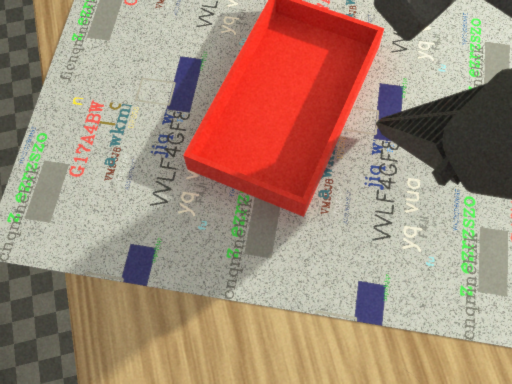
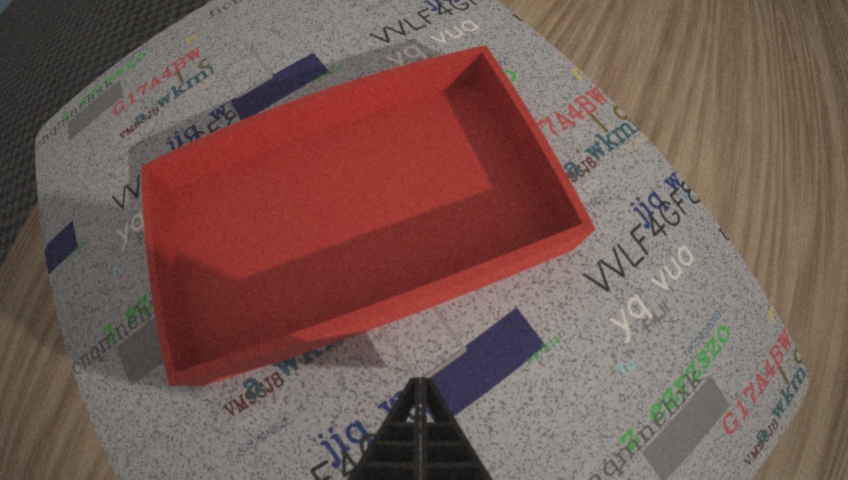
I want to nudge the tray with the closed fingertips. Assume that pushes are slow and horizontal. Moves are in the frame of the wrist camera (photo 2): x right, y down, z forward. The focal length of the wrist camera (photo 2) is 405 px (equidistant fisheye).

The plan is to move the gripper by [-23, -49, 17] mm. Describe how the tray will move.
It slides along with almost no turn.

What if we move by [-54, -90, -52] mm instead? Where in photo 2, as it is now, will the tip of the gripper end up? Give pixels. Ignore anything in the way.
[188, 70]
